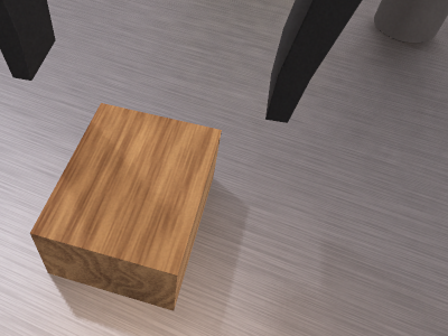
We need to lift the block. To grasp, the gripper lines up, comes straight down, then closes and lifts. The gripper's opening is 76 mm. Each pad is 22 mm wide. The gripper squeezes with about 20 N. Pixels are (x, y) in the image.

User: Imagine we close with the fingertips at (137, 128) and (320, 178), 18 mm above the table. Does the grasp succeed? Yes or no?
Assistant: No
